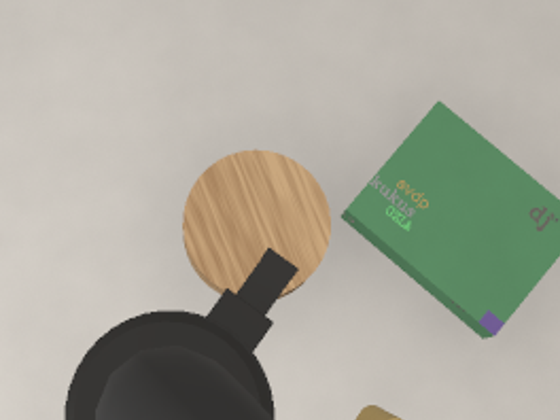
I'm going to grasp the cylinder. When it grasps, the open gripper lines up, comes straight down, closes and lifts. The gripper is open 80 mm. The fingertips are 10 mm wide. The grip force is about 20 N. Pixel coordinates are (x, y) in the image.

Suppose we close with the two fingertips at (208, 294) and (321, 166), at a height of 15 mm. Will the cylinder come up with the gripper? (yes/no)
yes
